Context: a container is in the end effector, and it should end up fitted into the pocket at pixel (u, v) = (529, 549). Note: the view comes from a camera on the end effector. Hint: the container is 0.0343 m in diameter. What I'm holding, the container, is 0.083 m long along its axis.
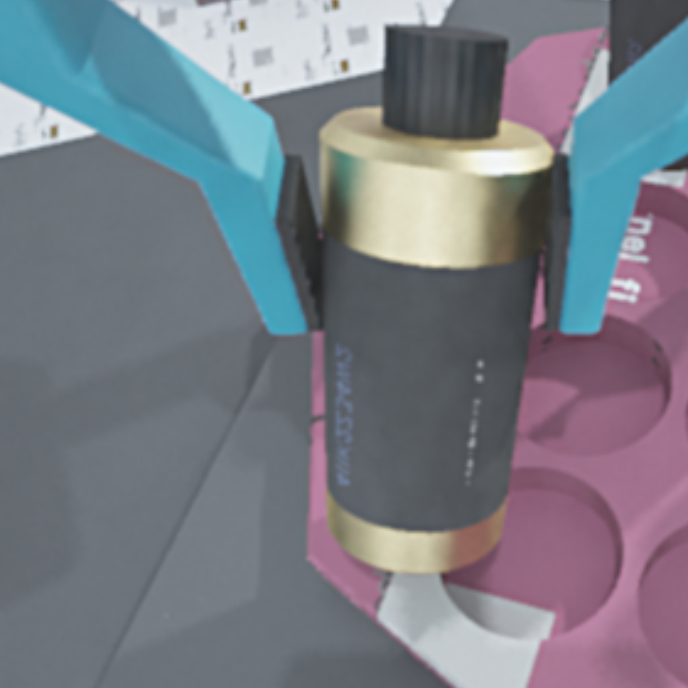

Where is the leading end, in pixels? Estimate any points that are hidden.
(415, 524)
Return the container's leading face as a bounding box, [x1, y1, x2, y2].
[337, 482, 491, 573]
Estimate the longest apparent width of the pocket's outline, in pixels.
187 px
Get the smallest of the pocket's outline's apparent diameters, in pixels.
172 px
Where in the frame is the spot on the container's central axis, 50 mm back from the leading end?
(431, 273)
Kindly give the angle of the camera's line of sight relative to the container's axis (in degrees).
54°
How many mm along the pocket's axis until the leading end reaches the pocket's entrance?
9 mm
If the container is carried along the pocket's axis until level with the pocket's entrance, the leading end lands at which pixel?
(423, 542)
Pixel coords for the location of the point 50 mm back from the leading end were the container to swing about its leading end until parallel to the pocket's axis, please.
(348, 380)
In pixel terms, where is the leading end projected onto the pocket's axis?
(526, 530)
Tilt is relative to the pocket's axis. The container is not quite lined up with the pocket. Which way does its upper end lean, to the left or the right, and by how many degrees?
To the right, 19°
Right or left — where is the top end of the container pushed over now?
It is pushed over to the right.
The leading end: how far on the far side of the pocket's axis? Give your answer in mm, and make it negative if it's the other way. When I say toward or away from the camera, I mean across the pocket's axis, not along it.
+8
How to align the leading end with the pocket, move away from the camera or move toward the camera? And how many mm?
Toward, 8 mm
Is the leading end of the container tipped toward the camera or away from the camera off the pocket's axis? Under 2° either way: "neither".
Toward
